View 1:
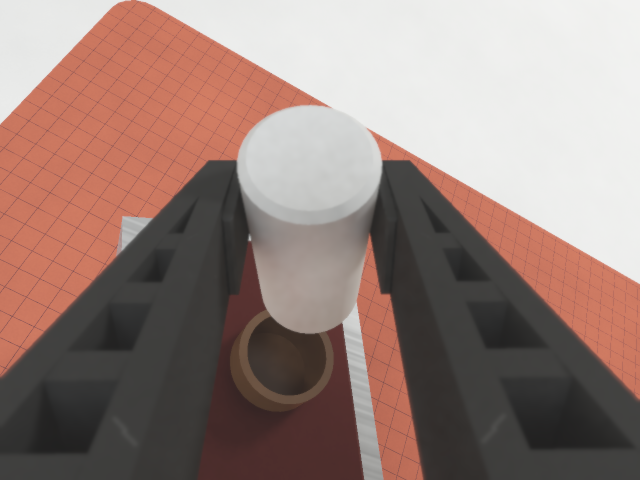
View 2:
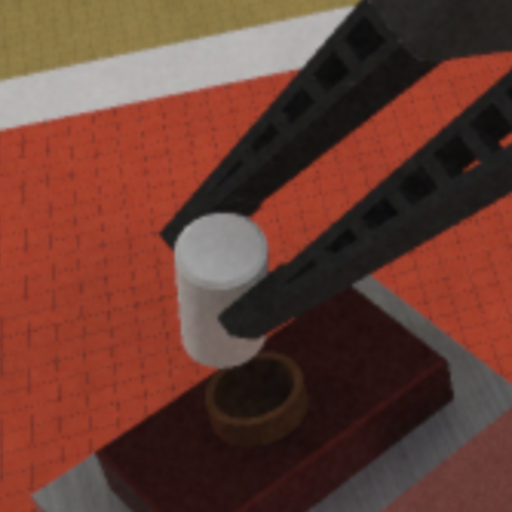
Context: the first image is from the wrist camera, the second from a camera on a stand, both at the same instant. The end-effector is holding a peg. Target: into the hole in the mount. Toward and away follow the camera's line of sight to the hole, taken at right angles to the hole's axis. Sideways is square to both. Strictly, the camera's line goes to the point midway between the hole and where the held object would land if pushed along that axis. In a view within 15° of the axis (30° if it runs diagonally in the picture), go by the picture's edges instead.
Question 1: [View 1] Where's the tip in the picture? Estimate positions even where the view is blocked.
[309, 289]
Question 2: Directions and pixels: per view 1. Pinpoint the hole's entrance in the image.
[287, 353]
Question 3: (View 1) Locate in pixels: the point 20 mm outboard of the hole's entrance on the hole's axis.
[317, 327]
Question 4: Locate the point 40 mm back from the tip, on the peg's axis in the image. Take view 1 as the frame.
[309, 177]
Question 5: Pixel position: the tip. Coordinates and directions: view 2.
[224, 333]
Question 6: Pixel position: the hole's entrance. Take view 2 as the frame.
[253, 387]
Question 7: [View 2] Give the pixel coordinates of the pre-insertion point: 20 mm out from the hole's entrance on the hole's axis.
[238, 336]
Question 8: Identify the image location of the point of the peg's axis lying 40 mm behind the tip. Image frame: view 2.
[221, 258]
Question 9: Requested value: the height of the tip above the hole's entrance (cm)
2.91 cm
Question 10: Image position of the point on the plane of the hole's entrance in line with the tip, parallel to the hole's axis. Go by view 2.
[247, 408]
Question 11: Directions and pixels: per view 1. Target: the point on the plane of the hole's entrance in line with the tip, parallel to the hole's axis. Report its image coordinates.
[268, 333]
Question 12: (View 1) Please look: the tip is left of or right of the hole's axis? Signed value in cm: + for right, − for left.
-0.51
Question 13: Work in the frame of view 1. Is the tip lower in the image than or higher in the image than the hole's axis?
higher
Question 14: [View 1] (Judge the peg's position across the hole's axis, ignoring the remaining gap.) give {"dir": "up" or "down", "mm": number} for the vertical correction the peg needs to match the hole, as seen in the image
{"dir": "down", "mm": 4.4}
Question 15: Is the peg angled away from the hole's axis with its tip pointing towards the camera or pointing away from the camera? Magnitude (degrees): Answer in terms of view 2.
away, 20°
